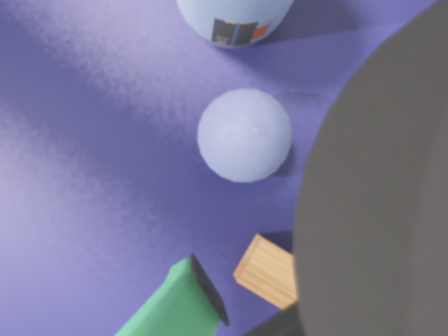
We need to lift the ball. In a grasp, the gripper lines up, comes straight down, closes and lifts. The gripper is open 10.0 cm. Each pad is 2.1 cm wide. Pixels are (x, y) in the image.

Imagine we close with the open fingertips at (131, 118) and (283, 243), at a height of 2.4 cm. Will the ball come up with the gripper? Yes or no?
No
